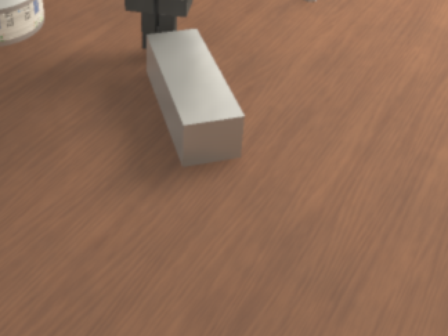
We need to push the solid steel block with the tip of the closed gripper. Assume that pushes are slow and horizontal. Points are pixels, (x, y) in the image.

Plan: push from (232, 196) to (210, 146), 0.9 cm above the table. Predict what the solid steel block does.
It slides along with almost no turn.
